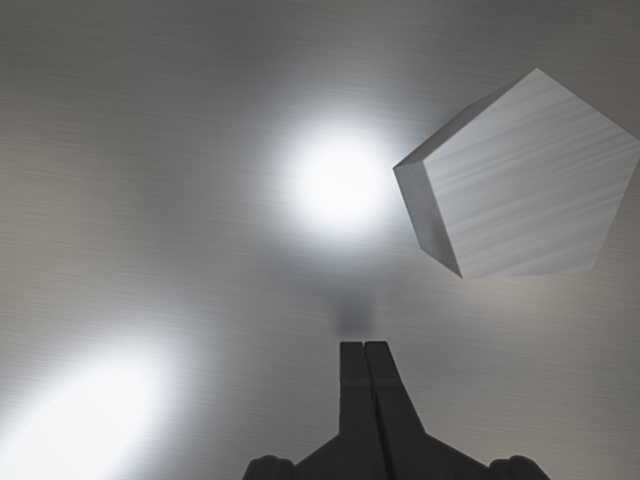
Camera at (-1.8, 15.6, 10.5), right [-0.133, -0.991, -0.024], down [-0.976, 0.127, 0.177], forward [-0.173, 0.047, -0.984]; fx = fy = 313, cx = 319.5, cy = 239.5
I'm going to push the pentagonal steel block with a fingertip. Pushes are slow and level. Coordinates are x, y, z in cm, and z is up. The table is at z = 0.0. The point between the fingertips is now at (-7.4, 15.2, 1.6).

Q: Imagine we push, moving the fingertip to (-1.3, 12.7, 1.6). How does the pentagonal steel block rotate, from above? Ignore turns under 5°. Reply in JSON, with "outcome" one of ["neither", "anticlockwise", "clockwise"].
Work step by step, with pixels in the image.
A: The push goes from (363, 363) to (432, 152).
In the image, it goes mostly up.
The center of mass is at (491, 187).
The push's line passes left of the center of mass.
Pushing up, left of the center of mass, turns it clockwise.
Answer: {"outcome": "clockwise"}
